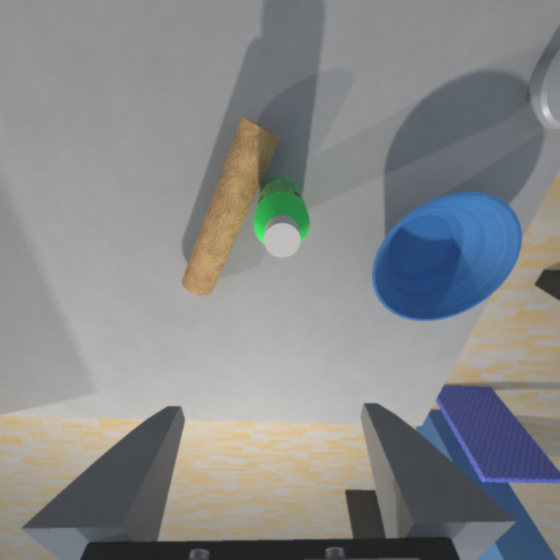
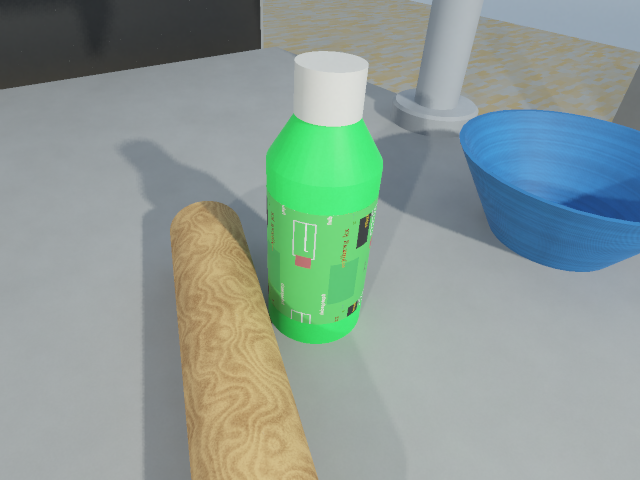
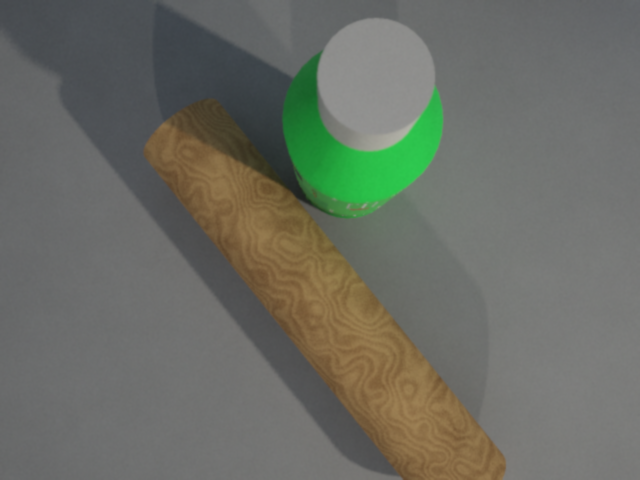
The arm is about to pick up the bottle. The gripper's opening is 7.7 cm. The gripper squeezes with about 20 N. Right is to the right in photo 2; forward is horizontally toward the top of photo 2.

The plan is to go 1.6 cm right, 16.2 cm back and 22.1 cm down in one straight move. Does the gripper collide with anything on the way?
No.
